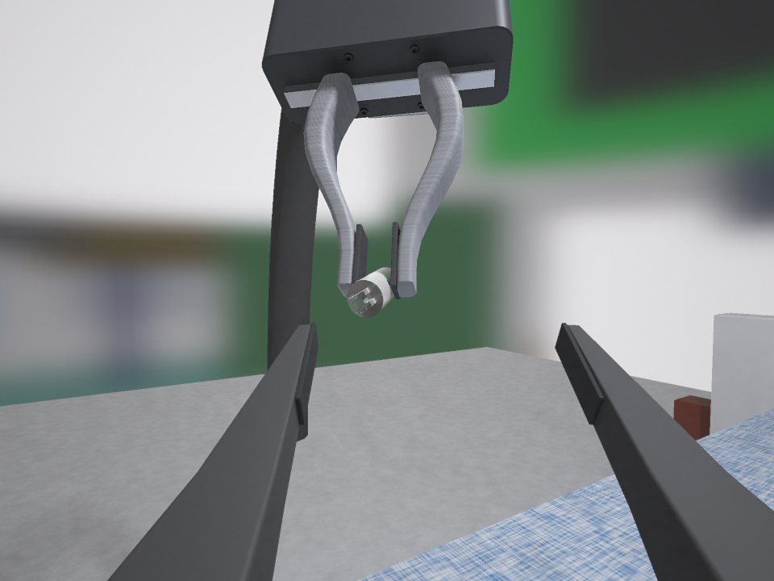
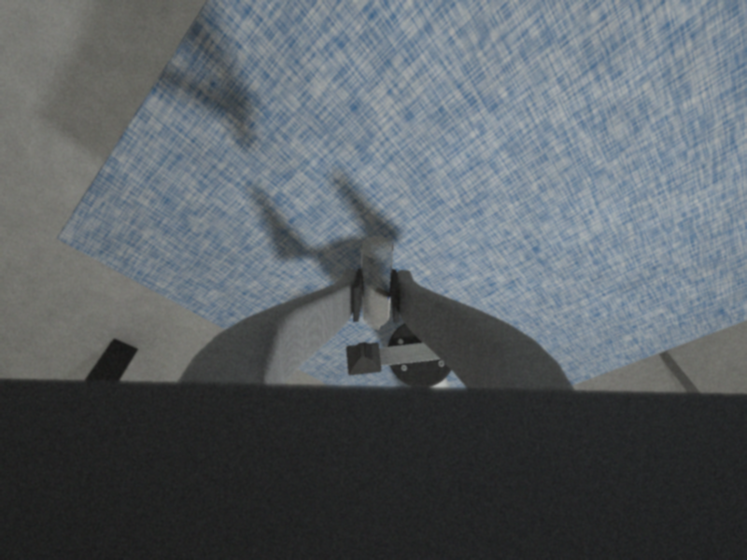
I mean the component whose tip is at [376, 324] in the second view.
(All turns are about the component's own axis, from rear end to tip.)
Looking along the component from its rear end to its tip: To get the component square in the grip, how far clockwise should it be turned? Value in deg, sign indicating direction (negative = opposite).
-28

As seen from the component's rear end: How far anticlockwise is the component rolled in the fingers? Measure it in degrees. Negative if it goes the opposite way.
-28

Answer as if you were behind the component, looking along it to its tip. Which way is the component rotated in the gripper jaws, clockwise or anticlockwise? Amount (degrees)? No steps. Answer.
28° clockwise
